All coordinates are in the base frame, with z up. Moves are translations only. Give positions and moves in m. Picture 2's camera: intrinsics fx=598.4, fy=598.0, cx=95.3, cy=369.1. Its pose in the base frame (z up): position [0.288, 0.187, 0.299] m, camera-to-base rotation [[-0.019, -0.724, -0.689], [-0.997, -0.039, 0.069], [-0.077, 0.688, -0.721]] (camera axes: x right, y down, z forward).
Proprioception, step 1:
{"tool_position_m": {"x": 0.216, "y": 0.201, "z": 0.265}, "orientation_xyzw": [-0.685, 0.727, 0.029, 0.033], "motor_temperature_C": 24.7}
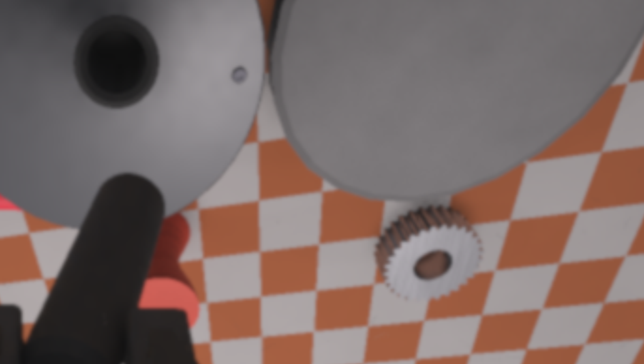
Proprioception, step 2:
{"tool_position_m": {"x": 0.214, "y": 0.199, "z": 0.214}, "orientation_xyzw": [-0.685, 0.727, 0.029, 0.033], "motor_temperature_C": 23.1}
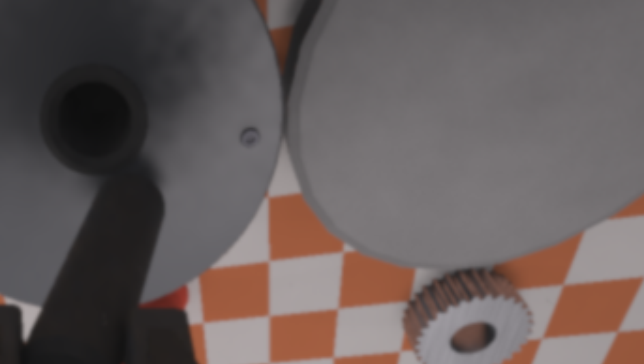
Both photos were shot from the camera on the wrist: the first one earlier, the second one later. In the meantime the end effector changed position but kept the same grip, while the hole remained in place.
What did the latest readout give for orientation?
[-0.685, 0.727, 0.029, 0.033]
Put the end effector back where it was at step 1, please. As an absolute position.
{"x": 0.216, "y": 0.201, "z": 0.265}
